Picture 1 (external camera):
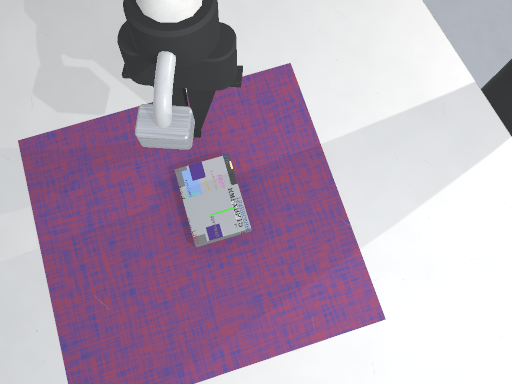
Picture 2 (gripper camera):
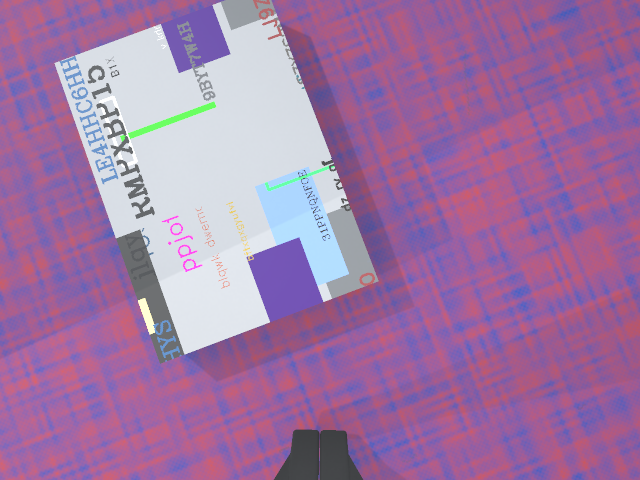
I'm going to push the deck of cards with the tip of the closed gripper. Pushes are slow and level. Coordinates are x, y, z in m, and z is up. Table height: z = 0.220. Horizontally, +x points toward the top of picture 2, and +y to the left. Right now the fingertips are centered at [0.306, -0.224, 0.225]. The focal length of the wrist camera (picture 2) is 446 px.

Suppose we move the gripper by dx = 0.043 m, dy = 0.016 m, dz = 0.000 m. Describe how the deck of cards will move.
It slides along with almost no turn.
